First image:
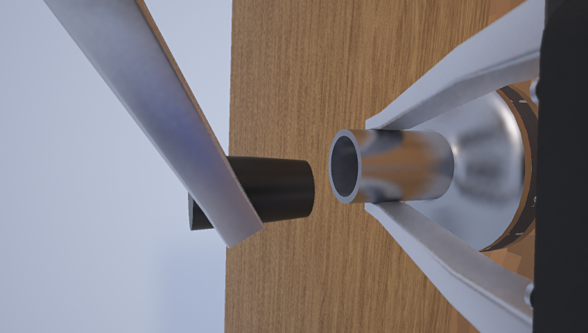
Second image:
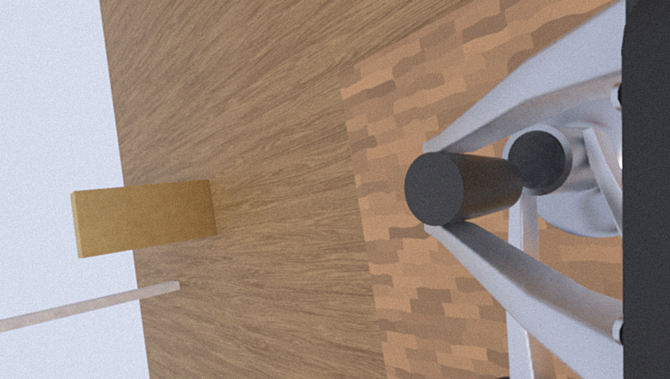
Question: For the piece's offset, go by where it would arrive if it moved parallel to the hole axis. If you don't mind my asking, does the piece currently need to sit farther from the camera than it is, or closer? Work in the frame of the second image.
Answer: closer
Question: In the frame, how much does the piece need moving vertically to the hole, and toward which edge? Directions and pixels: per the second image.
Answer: 9.4 mm, toward the top edge
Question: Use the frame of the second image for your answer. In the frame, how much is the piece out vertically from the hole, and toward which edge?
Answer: 9.4 mm, toward the bottom edge
